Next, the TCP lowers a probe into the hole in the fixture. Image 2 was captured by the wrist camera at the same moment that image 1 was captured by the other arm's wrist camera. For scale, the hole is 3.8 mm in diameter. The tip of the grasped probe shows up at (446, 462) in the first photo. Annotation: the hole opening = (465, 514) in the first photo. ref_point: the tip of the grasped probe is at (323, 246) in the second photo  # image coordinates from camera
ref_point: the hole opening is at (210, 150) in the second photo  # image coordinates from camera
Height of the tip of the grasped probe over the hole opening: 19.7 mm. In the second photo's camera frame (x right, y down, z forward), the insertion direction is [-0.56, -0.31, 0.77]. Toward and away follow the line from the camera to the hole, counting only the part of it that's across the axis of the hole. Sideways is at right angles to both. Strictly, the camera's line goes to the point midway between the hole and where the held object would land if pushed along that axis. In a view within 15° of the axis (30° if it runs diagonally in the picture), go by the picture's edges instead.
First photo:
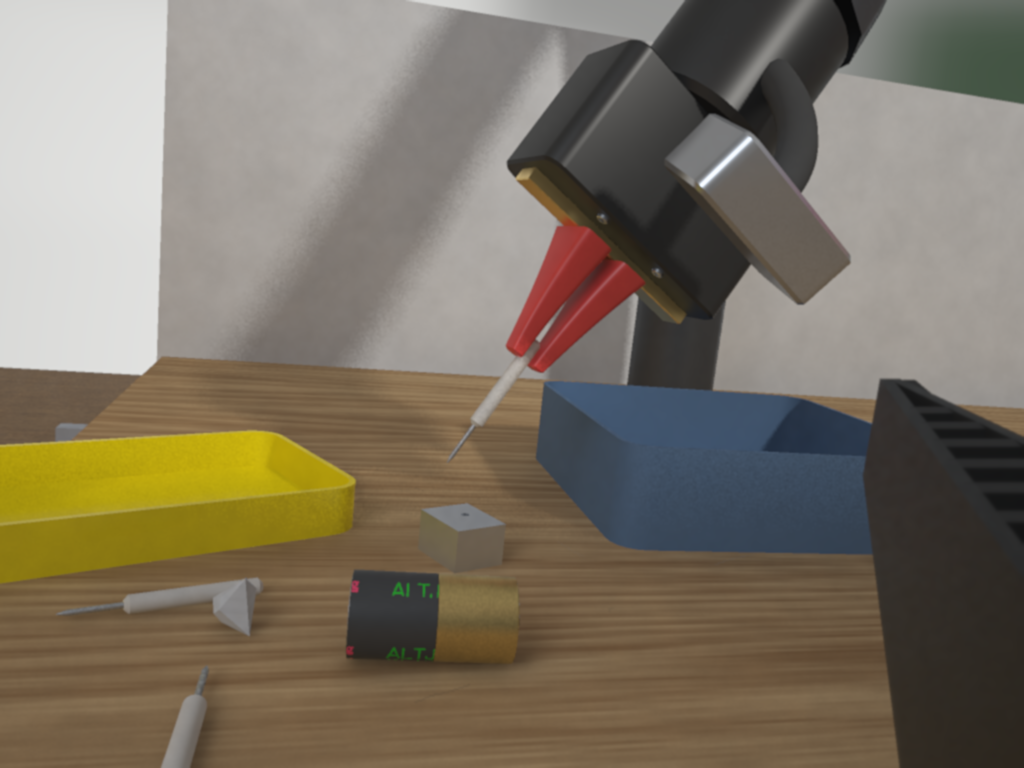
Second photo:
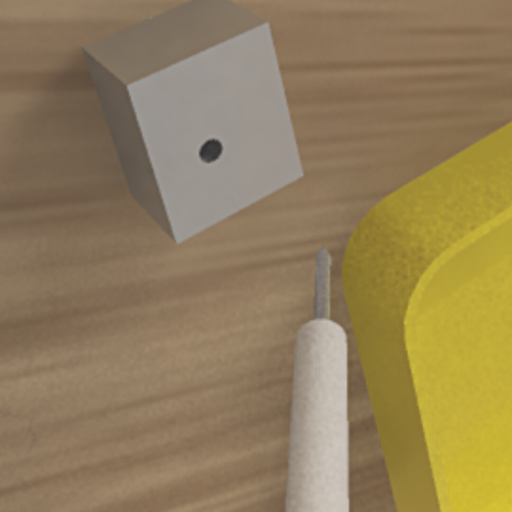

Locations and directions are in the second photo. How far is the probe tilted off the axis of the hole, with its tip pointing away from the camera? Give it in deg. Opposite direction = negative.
24
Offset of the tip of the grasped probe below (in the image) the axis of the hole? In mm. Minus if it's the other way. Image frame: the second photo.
0.0
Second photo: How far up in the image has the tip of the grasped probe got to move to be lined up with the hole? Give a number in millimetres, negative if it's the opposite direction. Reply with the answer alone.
0.0
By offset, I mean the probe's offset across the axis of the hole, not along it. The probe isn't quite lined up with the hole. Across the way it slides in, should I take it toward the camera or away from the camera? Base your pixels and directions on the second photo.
toward
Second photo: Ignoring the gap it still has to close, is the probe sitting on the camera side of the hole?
No
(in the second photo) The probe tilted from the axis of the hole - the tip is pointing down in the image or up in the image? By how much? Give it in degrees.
Up, 25°
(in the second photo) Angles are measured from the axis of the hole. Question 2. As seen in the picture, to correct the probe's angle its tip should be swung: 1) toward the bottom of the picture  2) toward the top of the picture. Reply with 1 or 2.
1
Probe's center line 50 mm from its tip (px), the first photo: (518, 364)
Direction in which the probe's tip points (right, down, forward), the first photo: [-0.59, 0.80, -0.10]
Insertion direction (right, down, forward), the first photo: [-0.10, 0.98, 0.16]
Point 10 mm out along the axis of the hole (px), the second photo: (243, 178)
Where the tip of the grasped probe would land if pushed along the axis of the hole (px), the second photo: (253, 187)
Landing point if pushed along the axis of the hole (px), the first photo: (442, 508)
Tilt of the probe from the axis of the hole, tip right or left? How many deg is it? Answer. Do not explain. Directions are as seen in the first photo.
Left, 31°
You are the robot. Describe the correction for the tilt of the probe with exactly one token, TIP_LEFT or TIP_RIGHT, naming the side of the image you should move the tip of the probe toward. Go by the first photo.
TIP_RIGHT
